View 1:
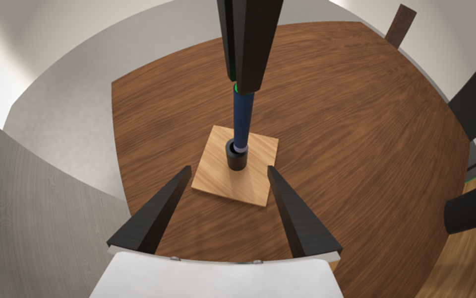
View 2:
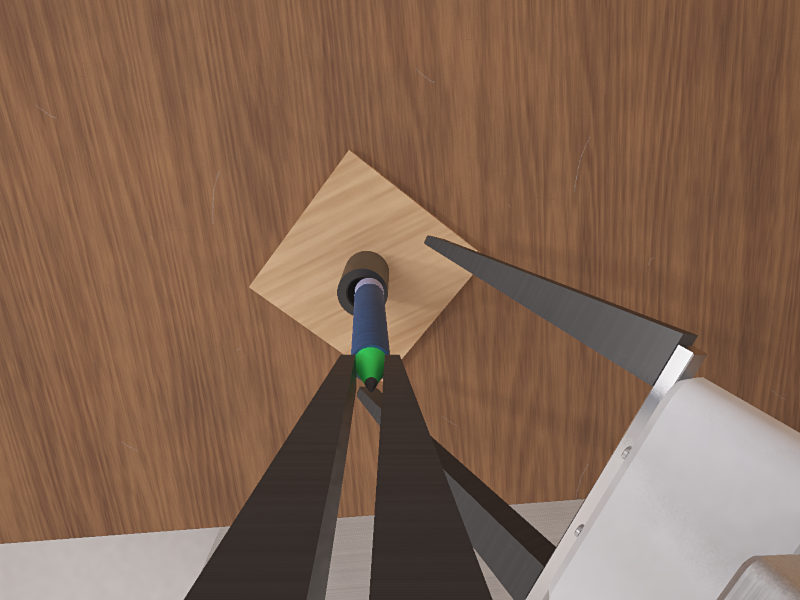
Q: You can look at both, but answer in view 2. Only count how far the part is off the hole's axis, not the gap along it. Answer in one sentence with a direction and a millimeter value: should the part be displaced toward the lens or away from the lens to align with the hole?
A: It should be displaced 3.1 mm away from the lens.
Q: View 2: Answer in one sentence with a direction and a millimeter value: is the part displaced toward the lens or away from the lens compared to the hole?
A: It is displaced 3.1 mm toward the lens.
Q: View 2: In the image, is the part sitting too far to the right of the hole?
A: Yes
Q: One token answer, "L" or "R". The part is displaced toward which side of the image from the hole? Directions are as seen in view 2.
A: R
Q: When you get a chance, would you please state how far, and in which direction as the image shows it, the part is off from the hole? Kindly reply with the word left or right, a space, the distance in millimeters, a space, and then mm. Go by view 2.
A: right 2.9 mm
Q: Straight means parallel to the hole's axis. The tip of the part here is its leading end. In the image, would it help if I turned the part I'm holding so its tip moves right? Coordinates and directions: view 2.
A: Yes
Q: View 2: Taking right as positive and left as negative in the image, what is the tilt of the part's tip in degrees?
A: -3°
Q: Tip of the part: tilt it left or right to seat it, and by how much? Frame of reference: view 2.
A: Right by 3°
